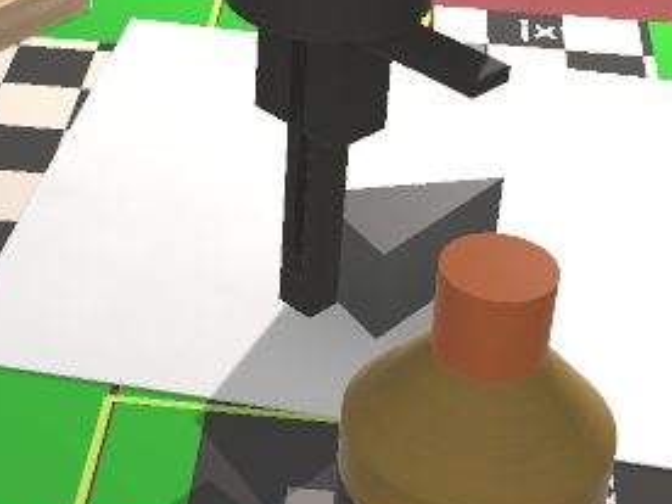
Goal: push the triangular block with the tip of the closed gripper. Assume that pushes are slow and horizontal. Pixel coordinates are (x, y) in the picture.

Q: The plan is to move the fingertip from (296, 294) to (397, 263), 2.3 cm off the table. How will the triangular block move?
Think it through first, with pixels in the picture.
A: In the picture, it goes mostly right.
The center of mass is at (398, 249). Projected to the push's height, it's at (398, 239).
The push's line passes below the center of mass.
Pushing right, below the center of mass, turns it counterclockwise.
Answer: It slides, and turns counterclockwise by about 20° (seen from above).
